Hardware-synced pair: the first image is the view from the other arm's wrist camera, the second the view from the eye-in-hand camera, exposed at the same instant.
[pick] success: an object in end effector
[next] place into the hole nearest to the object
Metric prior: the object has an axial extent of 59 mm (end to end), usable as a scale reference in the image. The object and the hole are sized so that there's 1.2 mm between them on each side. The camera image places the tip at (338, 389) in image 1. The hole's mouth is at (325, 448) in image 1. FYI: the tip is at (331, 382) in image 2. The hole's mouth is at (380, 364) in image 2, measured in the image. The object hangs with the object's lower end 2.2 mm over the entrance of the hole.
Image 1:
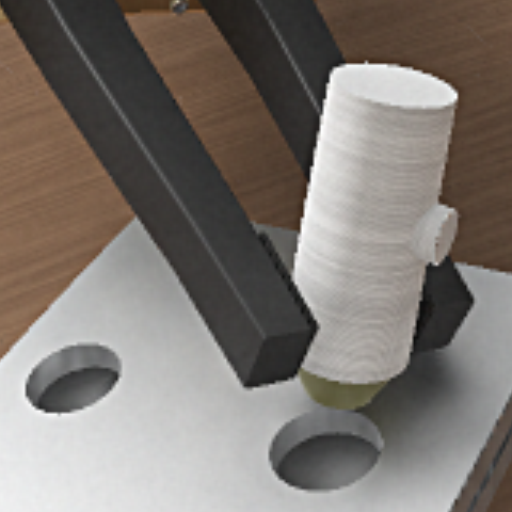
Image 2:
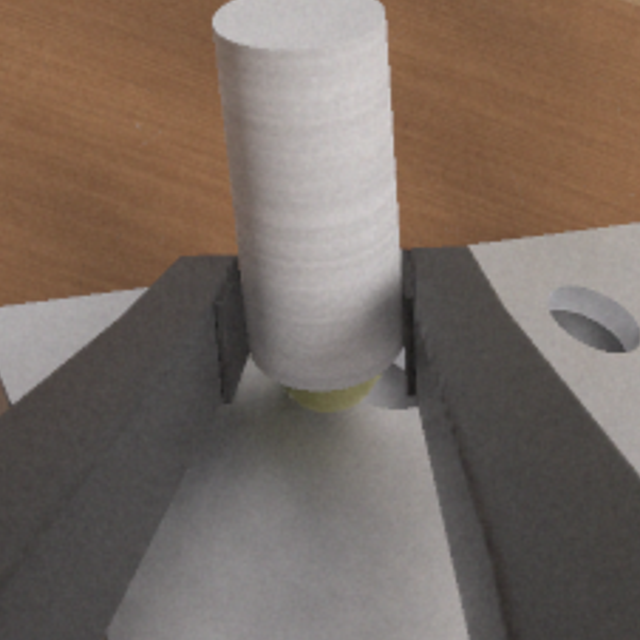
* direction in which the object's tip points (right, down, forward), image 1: [-0.18, 0.81, 0.55]
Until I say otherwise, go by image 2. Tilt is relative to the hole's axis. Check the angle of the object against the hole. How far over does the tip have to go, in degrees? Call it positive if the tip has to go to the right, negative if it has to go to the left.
-18°
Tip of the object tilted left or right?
Right
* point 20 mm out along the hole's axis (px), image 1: (308, 365)
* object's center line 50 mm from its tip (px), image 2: (305, 84)
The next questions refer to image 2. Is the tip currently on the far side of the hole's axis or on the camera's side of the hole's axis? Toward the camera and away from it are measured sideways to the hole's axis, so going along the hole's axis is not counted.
camera's side
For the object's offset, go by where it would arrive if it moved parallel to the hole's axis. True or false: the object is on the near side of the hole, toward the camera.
True
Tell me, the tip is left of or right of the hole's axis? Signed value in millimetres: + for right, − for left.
-6.4
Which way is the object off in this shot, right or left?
It's off to the left.
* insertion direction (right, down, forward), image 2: [-0.31, 0.80, 0.52]
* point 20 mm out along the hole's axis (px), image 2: (418, 270)
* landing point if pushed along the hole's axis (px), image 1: (339, 397)
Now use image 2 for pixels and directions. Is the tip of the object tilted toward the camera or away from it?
away
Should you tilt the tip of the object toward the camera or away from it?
toward
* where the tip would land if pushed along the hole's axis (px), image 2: (327, 392)
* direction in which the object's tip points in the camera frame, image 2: [0.01, 0.83, 0.56]
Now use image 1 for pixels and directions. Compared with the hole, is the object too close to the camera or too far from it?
Too far
